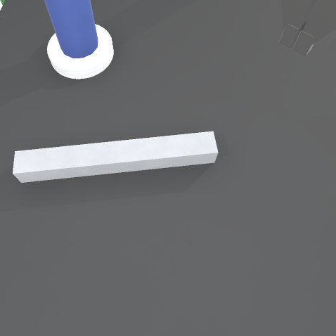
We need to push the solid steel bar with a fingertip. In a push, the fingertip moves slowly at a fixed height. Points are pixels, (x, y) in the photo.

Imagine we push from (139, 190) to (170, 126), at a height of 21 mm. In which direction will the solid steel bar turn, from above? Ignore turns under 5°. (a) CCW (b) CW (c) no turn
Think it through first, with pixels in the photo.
In the photo, it goes mostly up.
The center of mass is at (116, 157).
The push's line passes right of the center of mass.
Pushing up, right of the center of mass, turns it counterclockwise.
Answer: a
